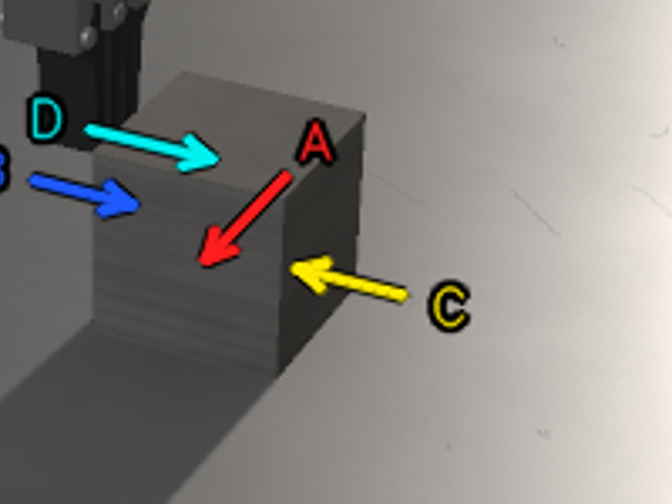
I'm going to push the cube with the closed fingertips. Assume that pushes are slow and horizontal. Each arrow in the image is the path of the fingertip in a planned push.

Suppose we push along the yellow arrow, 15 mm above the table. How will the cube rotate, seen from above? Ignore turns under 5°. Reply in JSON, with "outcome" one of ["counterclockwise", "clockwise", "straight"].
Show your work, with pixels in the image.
The push goes from [402, 295] to [297, 268].
In the image, it goes mostly left.
The center of mass is at [228, 221]. Projected to the push's height, it's at [227, 254].
The push's line passes through the center of mass.
Pushing left, through the center of mass, slides it with almost no turn.
Answer: {"outcome": "straight"}
